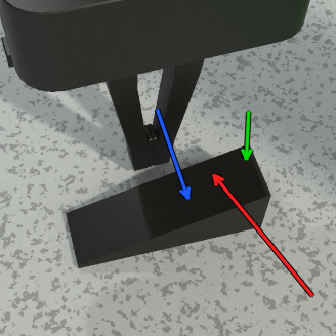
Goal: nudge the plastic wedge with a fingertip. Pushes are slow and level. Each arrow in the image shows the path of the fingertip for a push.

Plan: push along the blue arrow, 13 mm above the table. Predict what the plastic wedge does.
It slides along with almost no turn.
